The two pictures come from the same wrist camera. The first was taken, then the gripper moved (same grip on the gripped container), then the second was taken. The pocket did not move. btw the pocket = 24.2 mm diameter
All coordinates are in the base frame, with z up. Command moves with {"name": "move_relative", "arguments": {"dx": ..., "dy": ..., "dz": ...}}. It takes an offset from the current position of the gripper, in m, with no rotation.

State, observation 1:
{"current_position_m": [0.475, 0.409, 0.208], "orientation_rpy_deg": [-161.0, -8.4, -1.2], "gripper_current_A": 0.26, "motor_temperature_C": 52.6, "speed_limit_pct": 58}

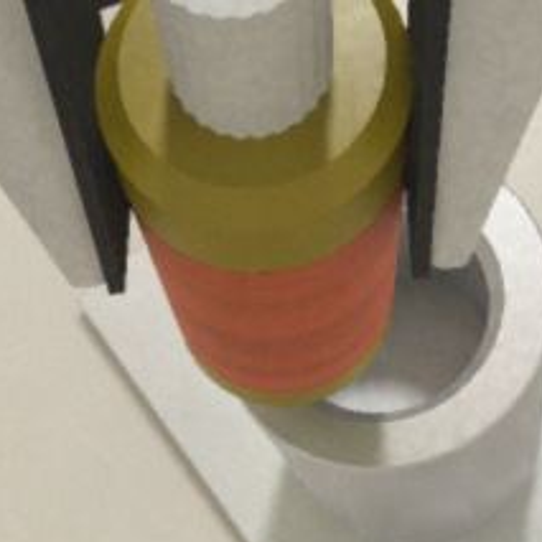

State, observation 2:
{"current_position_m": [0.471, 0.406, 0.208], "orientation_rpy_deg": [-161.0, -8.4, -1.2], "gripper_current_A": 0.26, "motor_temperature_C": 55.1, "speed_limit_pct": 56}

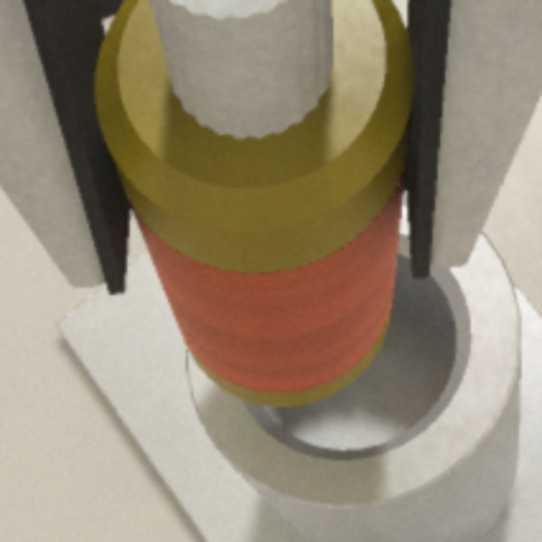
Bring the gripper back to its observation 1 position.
{"name": "move_relative", "arguments": {"dx": 0.004, "dy": 0.003, "dz": 0.000}}
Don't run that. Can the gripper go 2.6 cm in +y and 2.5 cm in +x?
{"name": "move_relative", "arguments": {"dx": 0.025, "dy": 0.026, "dz": 0.000}}
